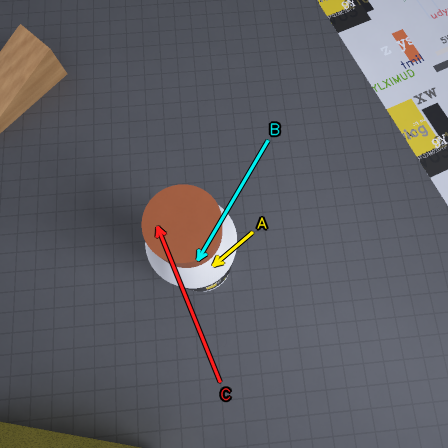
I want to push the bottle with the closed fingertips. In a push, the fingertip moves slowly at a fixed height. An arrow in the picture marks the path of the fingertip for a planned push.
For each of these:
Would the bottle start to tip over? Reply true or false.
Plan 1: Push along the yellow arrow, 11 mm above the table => false
